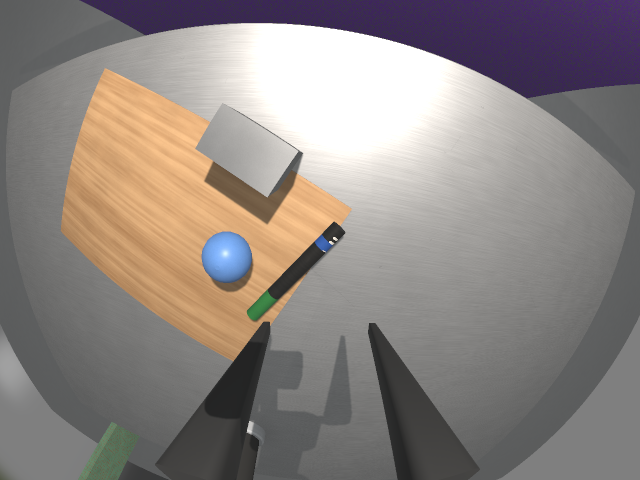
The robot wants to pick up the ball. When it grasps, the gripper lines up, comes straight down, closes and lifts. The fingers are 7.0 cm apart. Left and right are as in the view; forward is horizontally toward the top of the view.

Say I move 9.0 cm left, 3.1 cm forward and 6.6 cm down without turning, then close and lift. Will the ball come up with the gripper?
Yes.

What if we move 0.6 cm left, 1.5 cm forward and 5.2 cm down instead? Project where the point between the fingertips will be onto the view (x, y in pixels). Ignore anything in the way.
[312, 277]

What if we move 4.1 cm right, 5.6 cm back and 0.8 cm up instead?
[370, 384]
